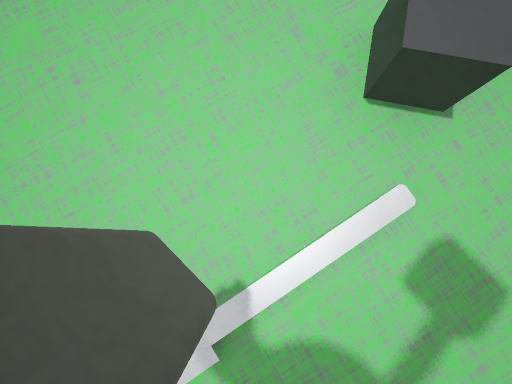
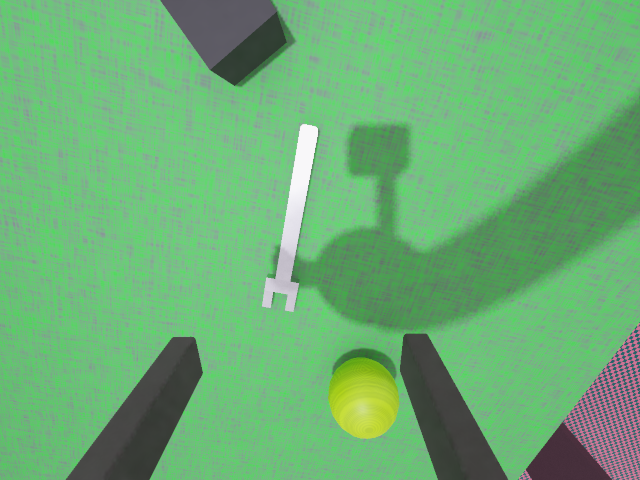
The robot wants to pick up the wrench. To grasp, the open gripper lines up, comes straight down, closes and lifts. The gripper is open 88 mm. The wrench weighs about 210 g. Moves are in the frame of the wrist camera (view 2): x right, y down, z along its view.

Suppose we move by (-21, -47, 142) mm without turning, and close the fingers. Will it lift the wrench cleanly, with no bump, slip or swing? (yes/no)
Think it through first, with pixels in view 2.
Open fingertips: (243, 243) and (334, 241)
Their height above the table: 5 mm
Way in: clear.
The fingers overlap it by 4 mm from their tips.
Width at the pads: 18 mm
Once gripped, the pads press on it head-on.
Weight: about 210 g
Center of mass: (290, 235), 7 mm horizontally from the middle of where it's gripped
The pads can hold that.
Answer: yes

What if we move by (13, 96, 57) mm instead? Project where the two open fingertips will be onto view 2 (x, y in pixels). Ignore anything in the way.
(259, 466) and (394, 465)

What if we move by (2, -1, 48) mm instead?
(237, 320) and (380, 318)

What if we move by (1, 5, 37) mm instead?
(229, 337) and (382, 334)

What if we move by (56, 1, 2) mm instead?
(327, 357) and (525, 354)

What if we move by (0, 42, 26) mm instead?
(221, 413) and (386, 411)

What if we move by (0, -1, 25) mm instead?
(220, 333) and (386, 331)

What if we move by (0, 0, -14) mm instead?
(183, 371) and (411, 368)
